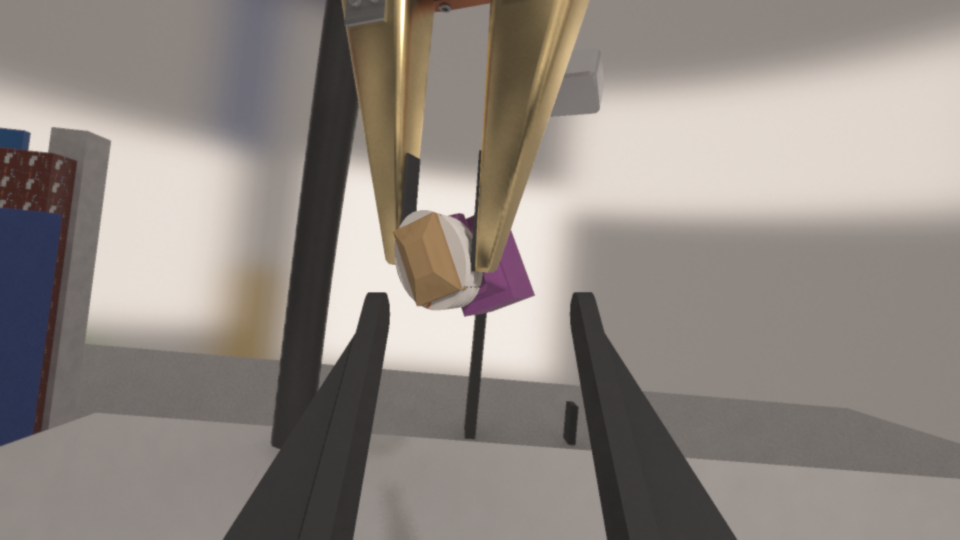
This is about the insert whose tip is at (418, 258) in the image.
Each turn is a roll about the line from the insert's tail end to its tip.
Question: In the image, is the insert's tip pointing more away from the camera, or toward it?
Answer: toward

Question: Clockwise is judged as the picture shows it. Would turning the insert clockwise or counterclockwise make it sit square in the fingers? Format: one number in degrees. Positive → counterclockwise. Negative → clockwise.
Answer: -25
